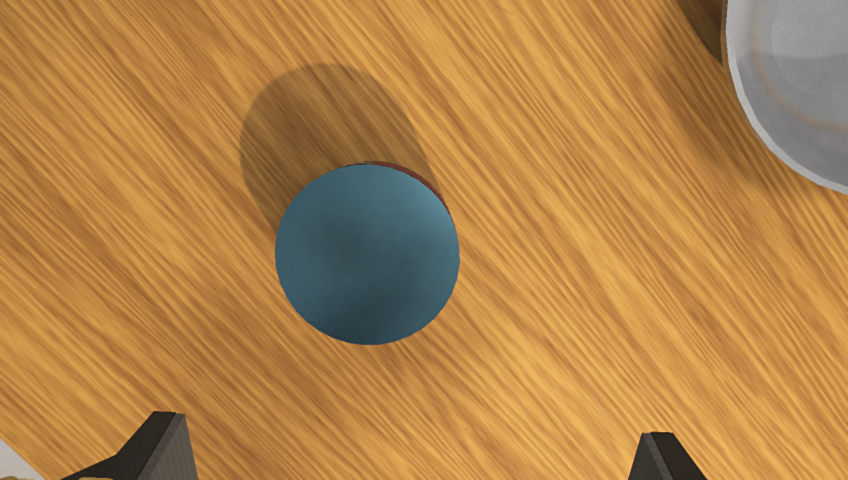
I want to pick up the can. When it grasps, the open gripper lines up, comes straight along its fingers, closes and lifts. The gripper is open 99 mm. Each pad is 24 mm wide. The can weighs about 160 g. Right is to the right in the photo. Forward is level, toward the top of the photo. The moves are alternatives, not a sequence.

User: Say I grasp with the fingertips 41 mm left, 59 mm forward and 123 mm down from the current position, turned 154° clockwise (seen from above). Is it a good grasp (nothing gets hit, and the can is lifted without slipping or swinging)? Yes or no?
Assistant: No

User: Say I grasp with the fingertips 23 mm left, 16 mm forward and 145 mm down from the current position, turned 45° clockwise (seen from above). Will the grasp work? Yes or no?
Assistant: Yes

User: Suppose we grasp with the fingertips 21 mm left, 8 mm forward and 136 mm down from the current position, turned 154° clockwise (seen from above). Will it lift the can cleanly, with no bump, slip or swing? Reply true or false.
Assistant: true

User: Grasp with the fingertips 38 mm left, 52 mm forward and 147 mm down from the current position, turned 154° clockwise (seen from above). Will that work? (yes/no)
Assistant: no

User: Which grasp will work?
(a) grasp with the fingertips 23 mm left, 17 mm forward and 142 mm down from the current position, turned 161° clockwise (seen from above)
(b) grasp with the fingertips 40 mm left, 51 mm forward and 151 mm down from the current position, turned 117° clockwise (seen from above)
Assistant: (a)

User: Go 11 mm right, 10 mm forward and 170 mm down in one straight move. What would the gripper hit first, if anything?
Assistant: The can

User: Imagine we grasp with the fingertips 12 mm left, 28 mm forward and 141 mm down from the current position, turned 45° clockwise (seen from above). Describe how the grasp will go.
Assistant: It's held firmly, and lifts cleanly.

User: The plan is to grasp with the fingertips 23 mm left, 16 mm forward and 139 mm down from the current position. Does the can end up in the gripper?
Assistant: Yes.

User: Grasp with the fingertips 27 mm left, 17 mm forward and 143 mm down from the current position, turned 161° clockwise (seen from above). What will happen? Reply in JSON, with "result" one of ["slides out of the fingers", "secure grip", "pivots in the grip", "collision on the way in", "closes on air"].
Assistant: {"result": "secure grip"}
